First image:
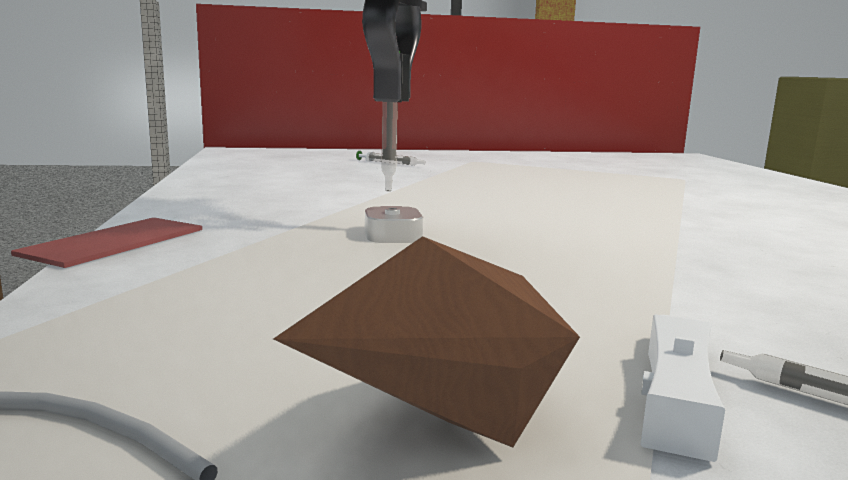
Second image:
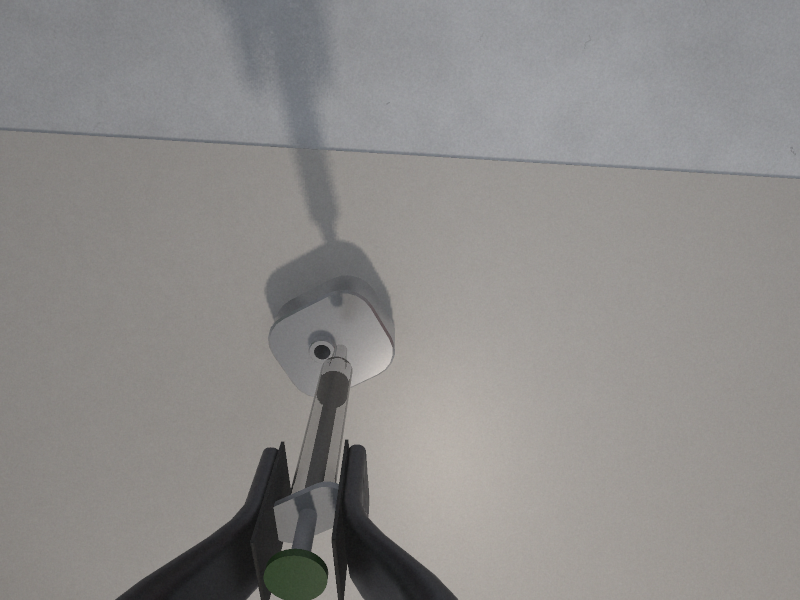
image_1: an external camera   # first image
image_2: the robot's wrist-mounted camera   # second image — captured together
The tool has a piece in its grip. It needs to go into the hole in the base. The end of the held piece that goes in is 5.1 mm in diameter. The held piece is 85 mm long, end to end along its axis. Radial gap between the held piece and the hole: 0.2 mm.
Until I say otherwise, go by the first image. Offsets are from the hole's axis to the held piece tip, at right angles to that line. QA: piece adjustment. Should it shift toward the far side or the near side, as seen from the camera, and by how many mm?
Near side, 9 mm
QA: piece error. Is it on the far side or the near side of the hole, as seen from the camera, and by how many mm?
Far side, 9 mm
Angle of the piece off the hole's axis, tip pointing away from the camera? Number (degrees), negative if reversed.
0
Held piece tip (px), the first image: (388, 190)
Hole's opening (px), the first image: (392, 208)
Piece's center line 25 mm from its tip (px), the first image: (389, 151)
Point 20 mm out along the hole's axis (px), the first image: (393, 177)
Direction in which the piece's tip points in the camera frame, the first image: [-0.03, 0.97, 0.25]
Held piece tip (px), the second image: (340, 350)
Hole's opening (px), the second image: (322, 352)
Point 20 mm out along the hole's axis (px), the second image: (314, 383)
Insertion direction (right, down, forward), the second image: [0.00, -0.38, 0.92]
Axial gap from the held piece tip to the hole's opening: 10 mm
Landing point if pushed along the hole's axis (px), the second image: (343, 336)
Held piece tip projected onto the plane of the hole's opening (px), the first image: (388, 205)
